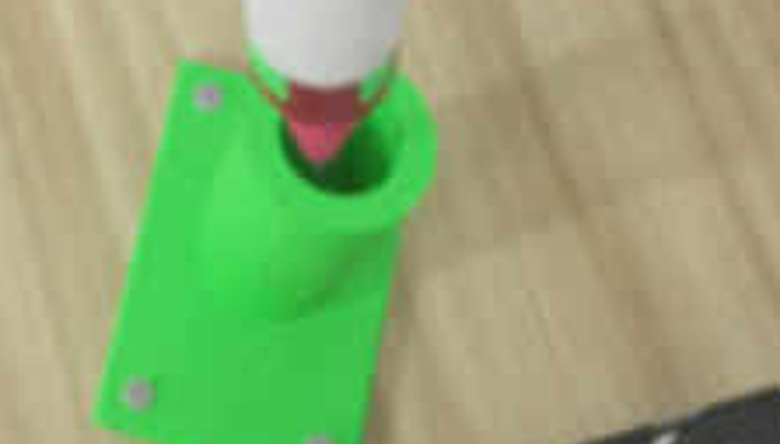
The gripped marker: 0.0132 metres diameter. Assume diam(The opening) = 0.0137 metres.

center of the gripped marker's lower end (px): [319, 163]
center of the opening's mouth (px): [340, 136]
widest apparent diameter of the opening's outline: 129 px
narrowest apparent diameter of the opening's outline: 115 px
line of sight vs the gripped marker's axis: 18°
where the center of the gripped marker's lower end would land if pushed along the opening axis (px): [315, 170]
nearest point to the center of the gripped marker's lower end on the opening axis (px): [344, 129]
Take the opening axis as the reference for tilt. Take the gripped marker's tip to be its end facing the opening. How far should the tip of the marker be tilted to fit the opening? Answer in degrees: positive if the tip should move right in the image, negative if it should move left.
-8°
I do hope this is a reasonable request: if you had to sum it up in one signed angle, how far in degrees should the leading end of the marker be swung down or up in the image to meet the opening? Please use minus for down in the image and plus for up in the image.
+4°
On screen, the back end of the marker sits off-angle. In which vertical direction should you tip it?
Down
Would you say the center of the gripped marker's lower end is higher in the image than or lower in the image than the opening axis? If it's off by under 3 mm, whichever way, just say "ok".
lower
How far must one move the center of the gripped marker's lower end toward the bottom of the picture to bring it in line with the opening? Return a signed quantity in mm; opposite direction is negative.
-3.8
